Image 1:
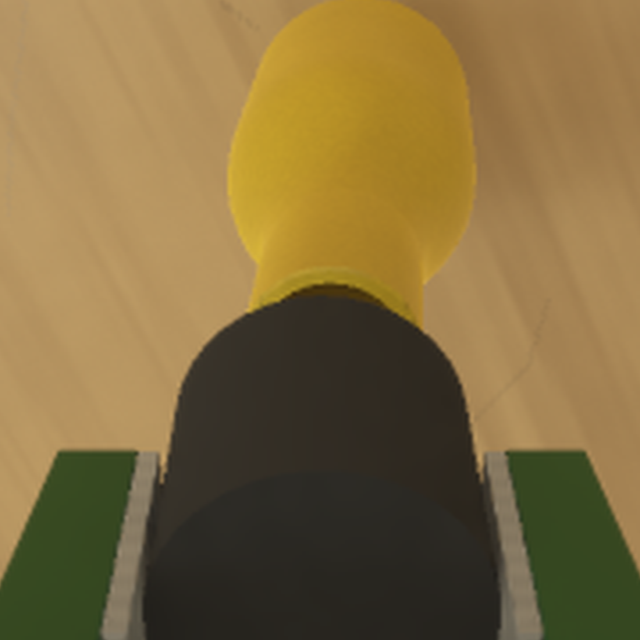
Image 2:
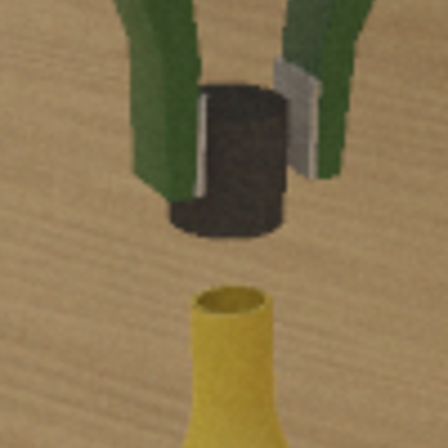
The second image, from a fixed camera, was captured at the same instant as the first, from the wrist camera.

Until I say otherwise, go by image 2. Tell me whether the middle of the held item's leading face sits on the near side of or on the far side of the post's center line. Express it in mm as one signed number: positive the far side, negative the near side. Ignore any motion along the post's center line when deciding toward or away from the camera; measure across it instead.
1
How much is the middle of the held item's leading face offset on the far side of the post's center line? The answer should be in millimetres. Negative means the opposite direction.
1
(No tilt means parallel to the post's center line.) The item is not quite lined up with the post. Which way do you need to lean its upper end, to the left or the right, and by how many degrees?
To the left, 4°
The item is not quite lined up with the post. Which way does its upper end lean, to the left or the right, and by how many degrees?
To the right, 4°
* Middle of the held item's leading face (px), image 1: (321, 425)
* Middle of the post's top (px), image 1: (331, 352)
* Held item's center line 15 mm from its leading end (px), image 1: (321, 542)
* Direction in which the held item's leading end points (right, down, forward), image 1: [0.00, -0.47, 0.88]
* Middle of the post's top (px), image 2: (231, 299)
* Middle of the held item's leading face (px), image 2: (225, 219)
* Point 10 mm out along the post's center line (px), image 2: (230, 250)
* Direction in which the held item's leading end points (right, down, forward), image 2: [-0.06, 0.97, 0.24]
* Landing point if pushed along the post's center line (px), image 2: (227, 297)
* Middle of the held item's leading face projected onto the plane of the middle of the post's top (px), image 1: (332, 335)
